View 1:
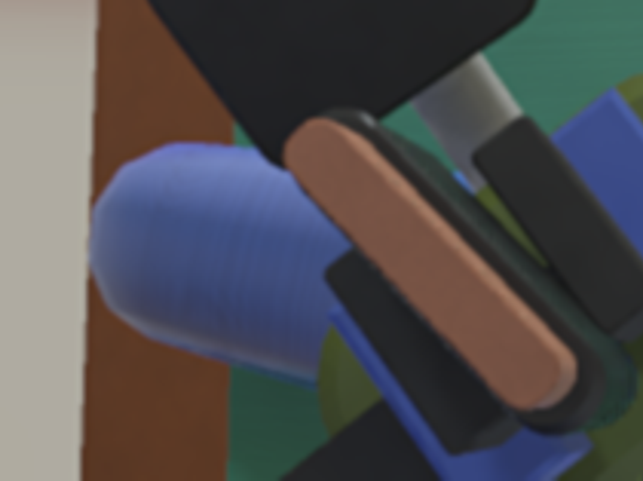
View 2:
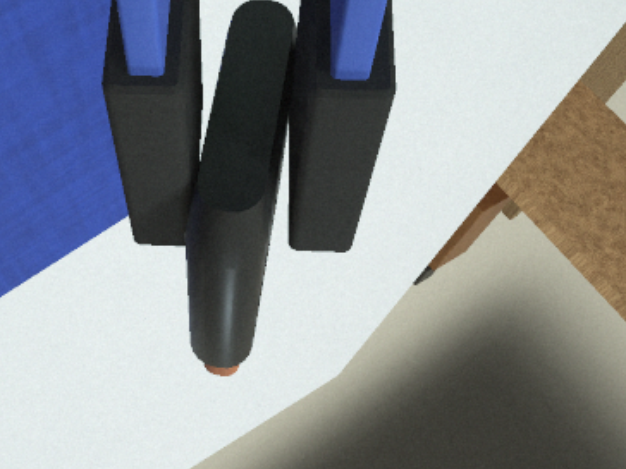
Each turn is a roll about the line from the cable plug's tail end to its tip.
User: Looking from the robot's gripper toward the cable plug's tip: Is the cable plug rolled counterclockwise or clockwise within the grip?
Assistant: clockwise
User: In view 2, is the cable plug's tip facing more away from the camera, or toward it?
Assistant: away
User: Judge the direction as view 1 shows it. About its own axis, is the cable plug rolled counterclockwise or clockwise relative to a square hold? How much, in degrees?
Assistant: 8° counterclockwise
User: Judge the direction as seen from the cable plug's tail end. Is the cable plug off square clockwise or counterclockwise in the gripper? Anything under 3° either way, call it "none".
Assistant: clockwise
